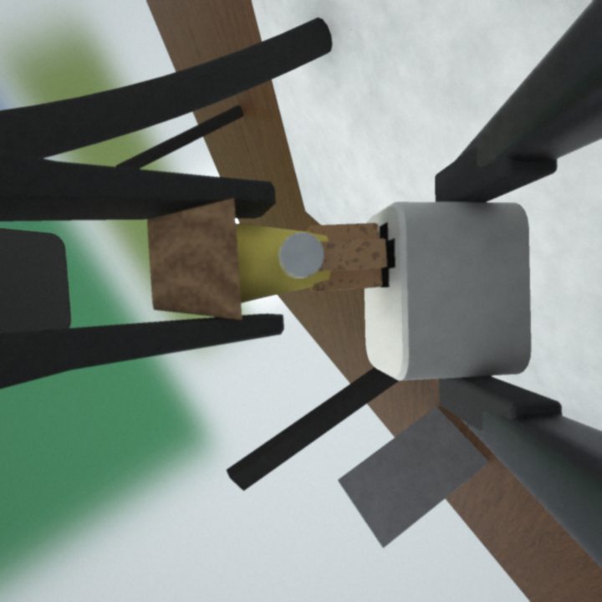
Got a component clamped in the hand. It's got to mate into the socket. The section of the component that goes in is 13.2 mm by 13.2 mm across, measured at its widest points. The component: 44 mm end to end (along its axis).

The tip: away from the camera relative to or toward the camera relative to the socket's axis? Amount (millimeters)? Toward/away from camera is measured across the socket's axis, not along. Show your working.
Tip at (375, 256), socket at (384, 255)
Gap along the axis ≈ 1.8 mm
Pushed straight in, it lands at (384, 256)
Its miss has a component of 0.0 px toward the camera
Scale that way ≈ 1.53 px/mm
Offset = 0.0 / 1.53 = 0.0 mm
=> 0.0 mm
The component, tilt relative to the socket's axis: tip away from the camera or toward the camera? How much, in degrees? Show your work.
If it were straight, the component would be seen about 73° from end-on
It's seen about 71° from end-on
Its tail end leans 73 - 71 = 2° toward the camera, so its tip points away from the camera
=> 2° away
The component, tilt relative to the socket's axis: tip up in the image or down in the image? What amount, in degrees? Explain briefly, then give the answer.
Tip at (375, 256)
30 mm back along its center line: (231, 263)
If it were straight, that would be at (231, 257)
The difference has a component of 6.0 px down in the image
At about 5.01 px/mm, that's 6.0 / 5.01 = 1.2 mm
Its tail end leans asin(1.2 / 30) = 2° that way, so its tip points up in the image
=> 2° up
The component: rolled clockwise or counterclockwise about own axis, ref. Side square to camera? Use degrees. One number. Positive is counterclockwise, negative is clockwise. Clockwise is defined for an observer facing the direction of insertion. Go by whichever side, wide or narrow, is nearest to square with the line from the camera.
5
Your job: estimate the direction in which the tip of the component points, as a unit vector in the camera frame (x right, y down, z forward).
[0.99, -0.07, 0.15]
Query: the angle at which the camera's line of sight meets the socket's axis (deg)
71
